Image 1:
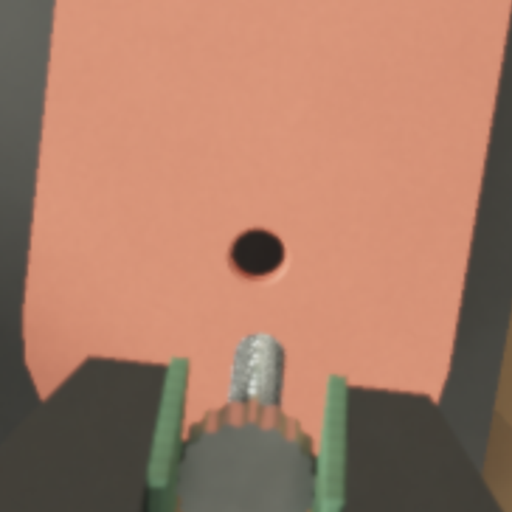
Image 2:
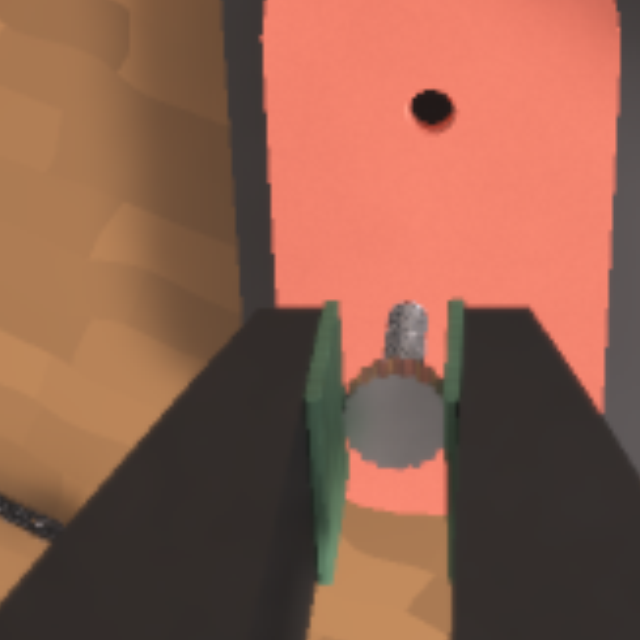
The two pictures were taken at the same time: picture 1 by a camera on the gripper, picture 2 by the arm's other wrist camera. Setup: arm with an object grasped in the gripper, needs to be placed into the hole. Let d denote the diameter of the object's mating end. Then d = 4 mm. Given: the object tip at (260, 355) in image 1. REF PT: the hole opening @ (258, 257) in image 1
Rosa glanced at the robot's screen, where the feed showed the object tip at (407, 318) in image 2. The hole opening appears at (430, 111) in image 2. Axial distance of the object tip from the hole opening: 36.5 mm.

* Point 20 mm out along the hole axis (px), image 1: (257, 337)
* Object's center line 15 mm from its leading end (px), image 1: (249, 453)
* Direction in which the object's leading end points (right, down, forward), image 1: [0.08, -0.37, 0.92]
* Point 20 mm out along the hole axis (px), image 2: (416, 192)
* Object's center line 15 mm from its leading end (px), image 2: (399, 397)
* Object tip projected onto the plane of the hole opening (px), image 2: (434, 151)
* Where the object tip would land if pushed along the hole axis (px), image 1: (261, 204)

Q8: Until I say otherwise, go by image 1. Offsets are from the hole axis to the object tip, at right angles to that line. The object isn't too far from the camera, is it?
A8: No, it isn't.

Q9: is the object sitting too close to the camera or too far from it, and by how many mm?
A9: too close to the camera, 5.2 mm

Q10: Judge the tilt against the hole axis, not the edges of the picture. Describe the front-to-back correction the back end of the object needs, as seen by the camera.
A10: Leaning toward the camera

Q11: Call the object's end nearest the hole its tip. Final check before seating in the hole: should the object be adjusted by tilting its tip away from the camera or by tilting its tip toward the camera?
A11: It should be adjusted by tilting its tip 4.4° away from the camera.

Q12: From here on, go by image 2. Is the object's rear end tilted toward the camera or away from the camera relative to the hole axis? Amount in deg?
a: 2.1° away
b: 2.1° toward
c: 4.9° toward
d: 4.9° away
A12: c

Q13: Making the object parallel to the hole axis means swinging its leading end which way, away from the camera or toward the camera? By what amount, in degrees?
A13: Toward, 4.9°
